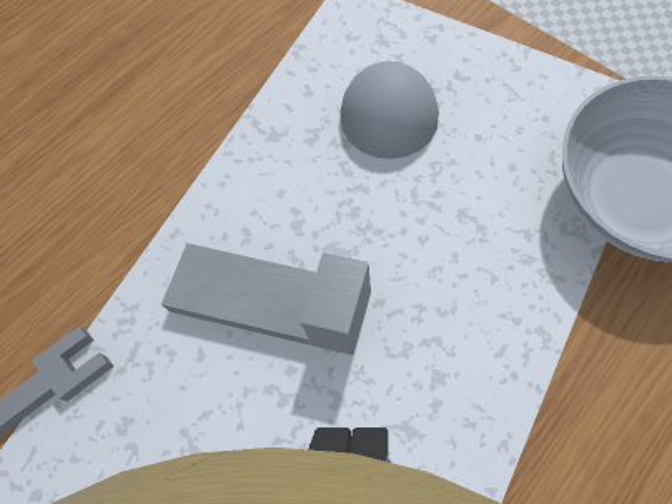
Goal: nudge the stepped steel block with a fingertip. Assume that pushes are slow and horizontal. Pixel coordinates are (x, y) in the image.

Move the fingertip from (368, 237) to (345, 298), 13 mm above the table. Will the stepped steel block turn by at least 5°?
Yes.
